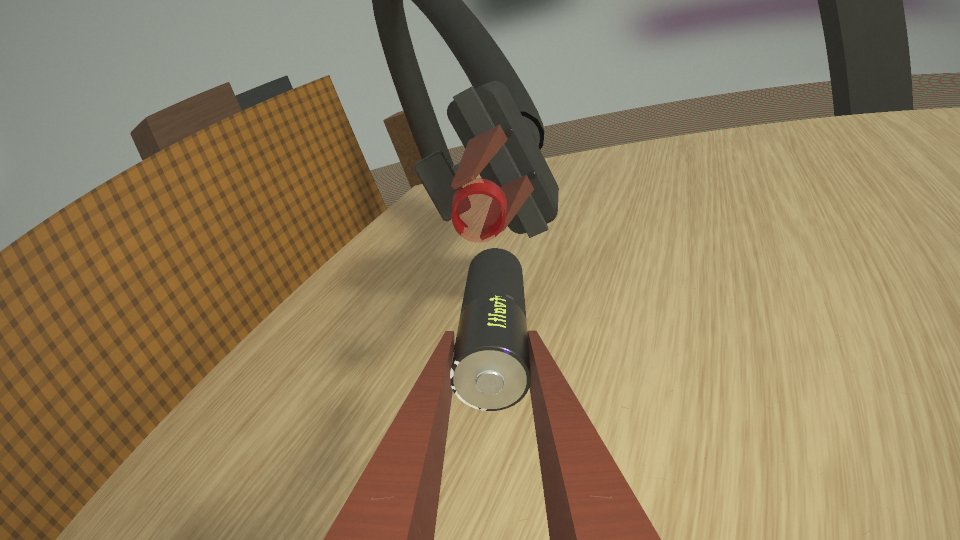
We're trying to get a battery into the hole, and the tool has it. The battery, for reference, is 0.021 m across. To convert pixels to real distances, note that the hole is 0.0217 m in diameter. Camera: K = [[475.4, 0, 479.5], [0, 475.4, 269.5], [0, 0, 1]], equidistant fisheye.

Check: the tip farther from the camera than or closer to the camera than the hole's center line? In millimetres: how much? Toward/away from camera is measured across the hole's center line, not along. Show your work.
Tip at (495, 273), hole at (478, 216)
Gap along the axis ≈ 39.0 mm
Pushed straight in, it lands at (494, 242)
Its miss has a component of 24.9 px farther from the camera
Scale that way ≈ 2.08 px/mm
Offset = 24.9 / 2.08 = 12.0 mm
Answer: 12.0 mm farther

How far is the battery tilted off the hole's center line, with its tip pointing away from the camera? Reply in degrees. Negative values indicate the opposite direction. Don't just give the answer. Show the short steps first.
Tip at (495, 273)
50 mm back along its center line: (492, 340)
If it were straight, that would be at (497, 336)
The difference has a component of 4.5 px farther from the camera
At about 2.97 px/mm, that's 4.5 / 2.97 = 1.5 mm
Its back end leans asin(1.5 / 50) = 2° that way, so its tip points closer to the camera
Answer: -2

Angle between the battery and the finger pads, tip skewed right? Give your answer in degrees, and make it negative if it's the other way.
2

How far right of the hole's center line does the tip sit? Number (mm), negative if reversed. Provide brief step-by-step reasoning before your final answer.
Tip at (495, 273), hole at (478, 216)
Gap along the axis ≈ 39.0 mm
Pushed straight in, it lands at (494, 242)
Its miss has a component of 16.0 px right
Scale that way ≈ 2.17 px/mm
Offset = 16.0 / 2.17 = 7.4 mm
Answer: 7.4

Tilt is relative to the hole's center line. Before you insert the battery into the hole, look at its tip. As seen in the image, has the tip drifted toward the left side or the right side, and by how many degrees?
The right side, 2 degrees

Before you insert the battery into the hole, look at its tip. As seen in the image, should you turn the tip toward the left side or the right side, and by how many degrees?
The left side, 2 degrees
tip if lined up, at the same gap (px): (476, 243)
